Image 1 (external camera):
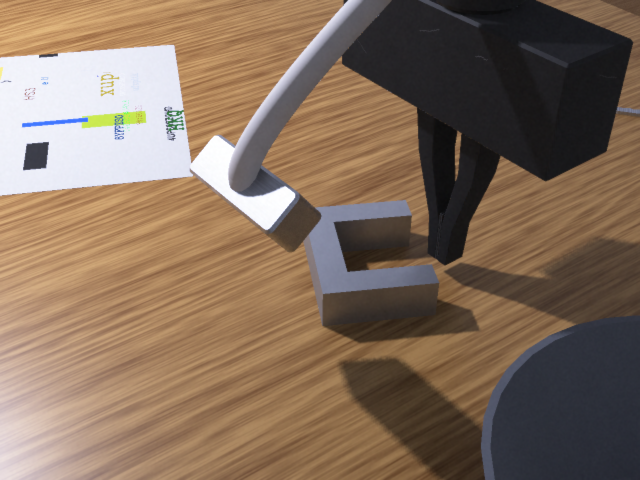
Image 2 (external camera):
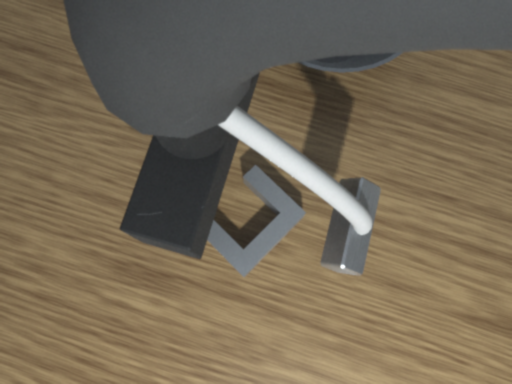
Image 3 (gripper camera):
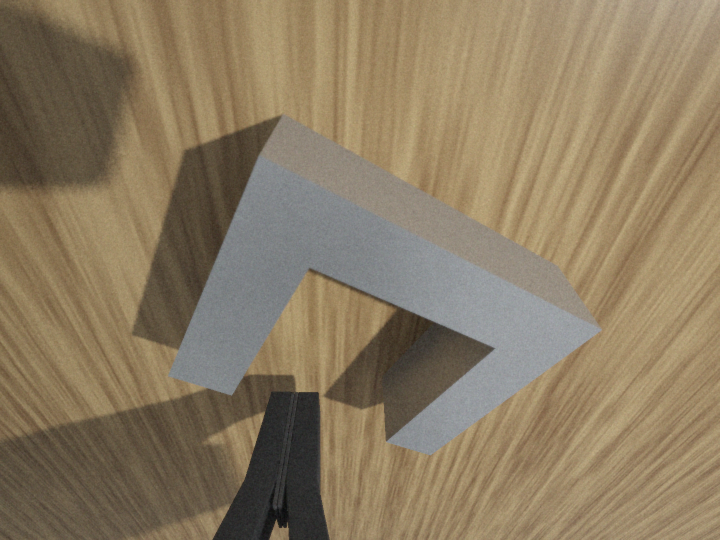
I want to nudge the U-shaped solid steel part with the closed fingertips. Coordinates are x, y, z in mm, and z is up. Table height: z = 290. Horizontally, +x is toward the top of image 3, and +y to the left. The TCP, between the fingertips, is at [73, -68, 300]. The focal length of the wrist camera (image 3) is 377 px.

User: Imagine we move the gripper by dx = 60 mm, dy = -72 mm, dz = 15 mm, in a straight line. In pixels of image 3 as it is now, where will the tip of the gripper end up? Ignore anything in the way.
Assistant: [630, 291]

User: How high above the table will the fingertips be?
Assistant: 25 mm

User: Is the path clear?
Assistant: No
